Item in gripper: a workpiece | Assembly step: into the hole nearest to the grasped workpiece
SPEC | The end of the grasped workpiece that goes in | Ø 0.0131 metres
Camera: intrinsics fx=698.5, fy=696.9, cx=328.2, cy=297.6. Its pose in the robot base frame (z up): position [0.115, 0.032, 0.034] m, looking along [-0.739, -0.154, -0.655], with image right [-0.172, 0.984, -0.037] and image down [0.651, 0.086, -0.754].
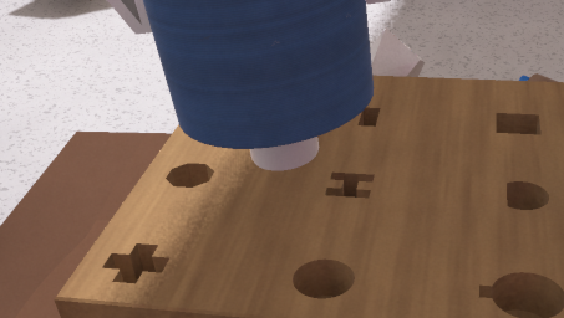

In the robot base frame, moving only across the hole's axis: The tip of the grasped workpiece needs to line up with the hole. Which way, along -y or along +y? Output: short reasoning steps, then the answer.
Move right ≈ 5.9 mm, along [-0.24, 0.97, 0.00]
Move farther from the camera ≈ -1.7 mm, along [-0.97, -0.24, 0.00]
y: 5.9 × 0.97 + -1.7 × -0.24 = 6.1 mm
So: +y
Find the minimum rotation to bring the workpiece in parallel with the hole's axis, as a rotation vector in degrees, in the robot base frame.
[-5, 0, 0]
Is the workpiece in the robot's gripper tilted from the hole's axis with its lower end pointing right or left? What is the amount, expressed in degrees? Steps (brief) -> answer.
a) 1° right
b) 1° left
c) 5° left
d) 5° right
Lower end at [285, 153]
20 mm back along its center line: [266, 51]
If it were straight, that would be at [276, 51]
The difference has a component of 10.7 px left
At about 5.77 px/mm, that's 10.7 / 5.77 = 1.9 mm
Its back end leans asin(1.9 / 20) = 5° that way, so its lower end points right
So: d
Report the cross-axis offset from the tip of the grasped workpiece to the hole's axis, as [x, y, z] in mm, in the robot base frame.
[0.3, 6.2, 0.0]
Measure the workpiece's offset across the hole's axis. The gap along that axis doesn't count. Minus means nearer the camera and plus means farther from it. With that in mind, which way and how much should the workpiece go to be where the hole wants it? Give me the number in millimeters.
-1.7 mm
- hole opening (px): [323, 278]
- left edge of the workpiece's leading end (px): [253, 158]
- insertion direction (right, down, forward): [0.04, 0.75, 0.66]
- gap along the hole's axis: 30.1 mm
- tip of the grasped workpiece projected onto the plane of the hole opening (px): [296, 275]
